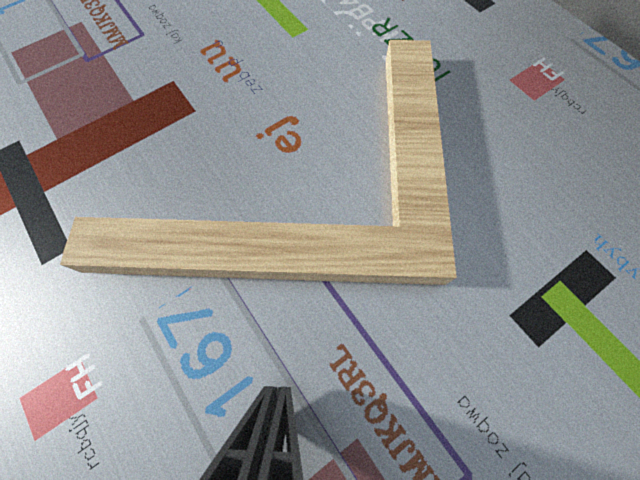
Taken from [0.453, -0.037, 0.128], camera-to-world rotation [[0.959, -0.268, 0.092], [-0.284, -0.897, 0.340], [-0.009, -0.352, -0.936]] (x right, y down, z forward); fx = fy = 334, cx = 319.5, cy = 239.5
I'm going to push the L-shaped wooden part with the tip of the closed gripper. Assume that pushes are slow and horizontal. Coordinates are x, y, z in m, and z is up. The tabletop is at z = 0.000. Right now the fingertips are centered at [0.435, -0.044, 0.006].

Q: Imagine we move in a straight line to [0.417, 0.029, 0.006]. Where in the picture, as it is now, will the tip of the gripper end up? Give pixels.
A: [190, 223]

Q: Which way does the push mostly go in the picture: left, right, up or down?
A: up

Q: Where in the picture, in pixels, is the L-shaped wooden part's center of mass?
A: [327, 198]

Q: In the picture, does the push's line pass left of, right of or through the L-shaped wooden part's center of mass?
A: Left of it

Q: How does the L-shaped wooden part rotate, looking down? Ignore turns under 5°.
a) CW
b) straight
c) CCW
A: a

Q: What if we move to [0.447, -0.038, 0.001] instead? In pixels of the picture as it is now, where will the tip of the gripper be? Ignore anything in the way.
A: [309, 375]
